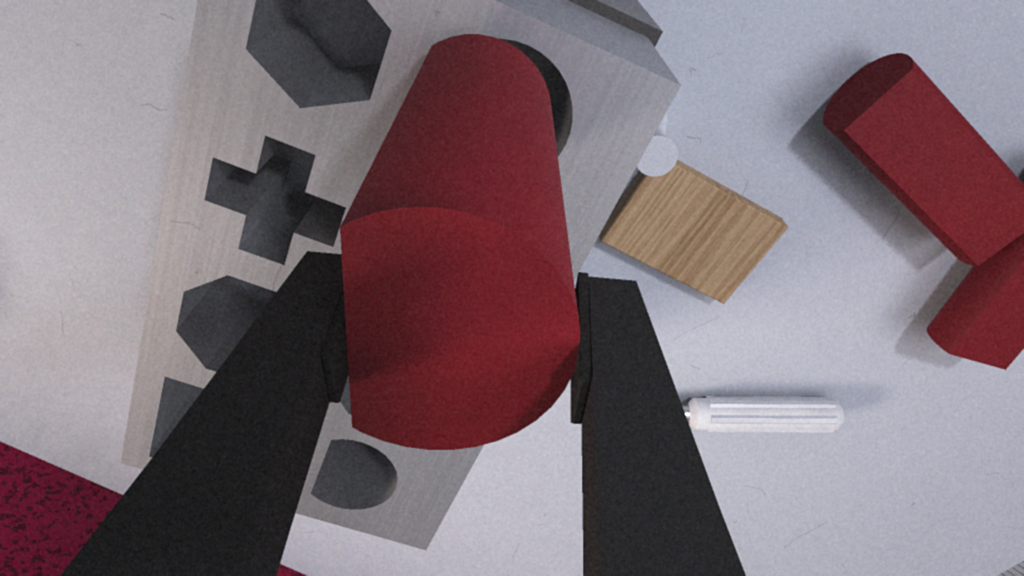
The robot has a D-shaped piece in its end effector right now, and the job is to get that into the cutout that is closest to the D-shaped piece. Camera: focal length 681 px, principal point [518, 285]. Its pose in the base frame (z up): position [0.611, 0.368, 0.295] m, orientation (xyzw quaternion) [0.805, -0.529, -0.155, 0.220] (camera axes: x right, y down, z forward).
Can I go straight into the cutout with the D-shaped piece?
Not yet. Twist the D-shaped piece 18.3° clockwise, as seen from its tail end. Move the D-shaped piece 5.8 mm right and 1.3 mm to the far side. Then slide it straight in.
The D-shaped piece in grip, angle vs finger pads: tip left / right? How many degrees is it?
Left, 2.0°
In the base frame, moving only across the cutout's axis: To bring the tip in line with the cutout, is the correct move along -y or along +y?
-y
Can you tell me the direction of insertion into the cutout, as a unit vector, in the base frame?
[0.00, 0.00, -1.00]
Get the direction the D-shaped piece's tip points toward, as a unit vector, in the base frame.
[0.00, 0.01, -1.00]
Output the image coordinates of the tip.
[474, 114]
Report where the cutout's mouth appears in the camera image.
[498, 116]
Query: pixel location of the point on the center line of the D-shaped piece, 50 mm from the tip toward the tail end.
[458, 200]
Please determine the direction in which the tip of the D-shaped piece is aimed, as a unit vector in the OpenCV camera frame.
[0.00, -0.52, 0.85]
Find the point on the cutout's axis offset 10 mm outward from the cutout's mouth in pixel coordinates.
[496, 128]
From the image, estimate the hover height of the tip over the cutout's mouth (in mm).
6.7 mm
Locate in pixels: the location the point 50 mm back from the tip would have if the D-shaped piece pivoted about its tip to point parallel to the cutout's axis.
[454, 199]
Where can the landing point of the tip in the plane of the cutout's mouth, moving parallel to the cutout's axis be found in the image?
[476, 106]
